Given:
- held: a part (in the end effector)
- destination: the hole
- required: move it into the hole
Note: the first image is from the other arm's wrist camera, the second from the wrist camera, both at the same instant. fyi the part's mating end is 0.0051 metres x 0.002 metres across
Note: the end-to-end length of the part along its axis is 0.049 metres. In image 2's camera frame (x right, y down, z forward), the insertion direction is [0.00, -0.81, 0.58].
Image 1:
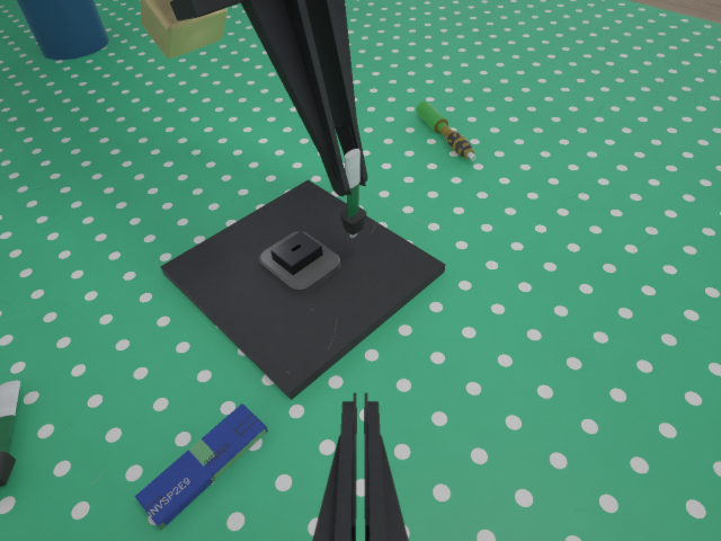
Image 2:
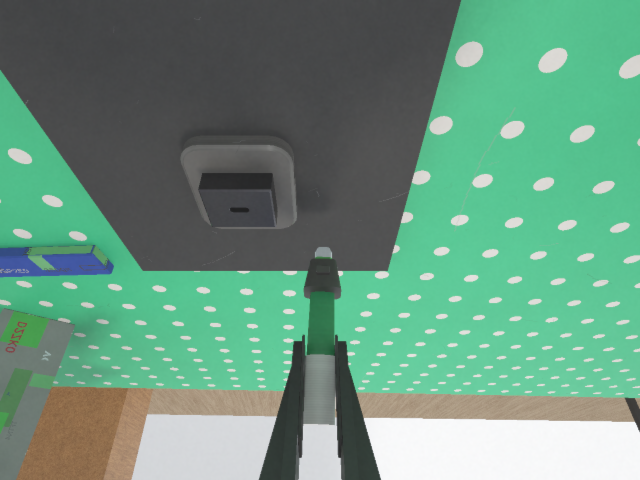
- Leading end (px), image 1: (353, 235)
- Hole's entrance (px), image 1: (296, 247)
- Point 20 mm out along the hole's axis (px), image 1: (290, 215)
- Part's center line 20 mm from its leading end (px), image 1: (353, 205)
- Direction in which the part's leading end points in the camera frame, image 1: [0.00, 0.63, 0.78]
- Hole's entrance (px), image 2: (239, 210)
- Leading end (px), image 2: (323, 248)
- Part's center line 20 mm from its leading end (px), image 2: (321, 310)
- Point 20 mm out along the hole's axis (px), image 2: (229, 272)
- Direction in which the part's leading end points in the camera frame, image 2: [0.03, -0.86, 0.51]
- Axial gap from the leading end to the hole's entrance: 2 mm
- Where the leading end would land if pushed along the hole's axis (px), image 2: (323, 243)
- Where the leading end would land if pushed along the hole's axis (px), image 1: (354, 238)
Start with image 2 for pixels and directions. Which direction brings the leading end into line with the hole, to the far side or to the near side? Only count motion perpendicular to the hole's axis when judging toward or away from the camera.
Near side
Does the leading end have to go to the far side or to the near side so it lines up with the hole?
Near side
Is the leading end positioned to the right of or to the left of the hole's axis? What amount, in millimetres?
25 mm right
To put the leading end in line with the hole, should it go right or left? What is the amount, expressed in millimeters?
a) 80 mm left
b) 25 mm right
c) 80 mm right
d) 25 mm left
d
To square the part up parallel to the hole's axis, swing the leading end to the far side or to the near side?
Far side
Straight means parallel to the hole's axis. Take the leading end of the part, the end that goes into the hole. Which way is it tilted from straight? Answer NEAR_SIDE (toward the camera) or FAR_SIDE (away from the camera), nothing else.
NEAR_SIDE
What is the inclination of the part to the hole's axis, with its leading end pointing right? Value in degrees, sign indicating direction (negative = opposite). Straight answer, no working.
1
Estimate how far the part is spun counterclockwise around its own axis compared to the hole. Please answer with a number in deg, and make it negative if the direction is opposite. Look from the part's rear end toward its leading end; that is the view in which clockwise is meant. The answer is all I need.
0
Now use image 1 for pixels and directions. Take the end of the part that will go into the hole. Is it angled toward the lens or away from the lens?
Away from the lens
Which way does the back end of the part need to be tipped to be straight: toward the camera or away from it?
The back end needs to be tipped away from the camera.
